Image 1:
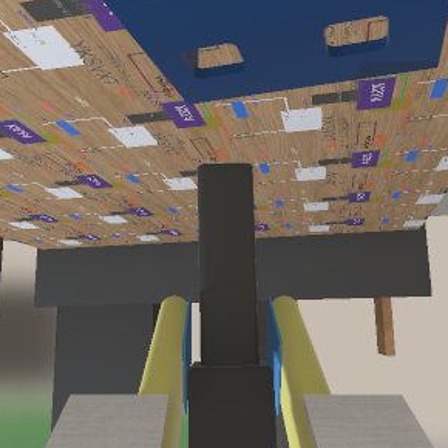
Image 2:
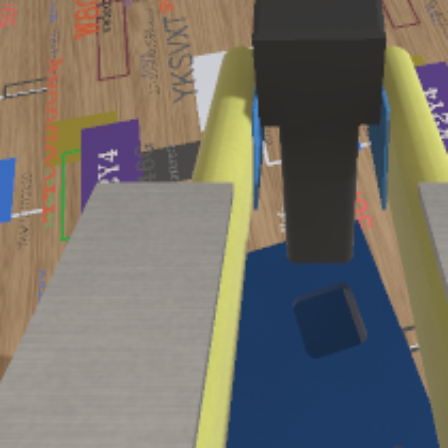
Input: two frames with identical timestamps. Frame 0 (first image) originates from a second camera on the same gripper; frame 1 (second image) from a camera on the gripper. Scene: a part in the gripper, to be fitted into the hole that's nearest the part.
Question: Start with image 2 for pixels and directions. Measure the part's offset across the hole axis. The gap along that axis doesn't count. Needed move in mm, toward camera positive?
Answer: 7 mm

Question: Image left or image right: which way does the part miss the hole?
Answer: Image left

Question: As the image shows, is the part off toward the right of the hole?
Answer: No

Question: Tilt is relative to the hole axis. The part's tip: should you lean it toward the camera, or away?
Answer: away

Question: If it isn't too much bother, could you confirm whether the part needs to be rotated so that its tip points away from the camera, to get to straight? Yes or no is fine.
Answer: Yes

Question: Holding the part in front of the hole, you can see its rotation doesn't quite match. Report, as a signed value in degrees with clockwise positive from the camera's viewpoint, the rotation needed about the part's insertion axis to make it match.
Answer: -17 degrees
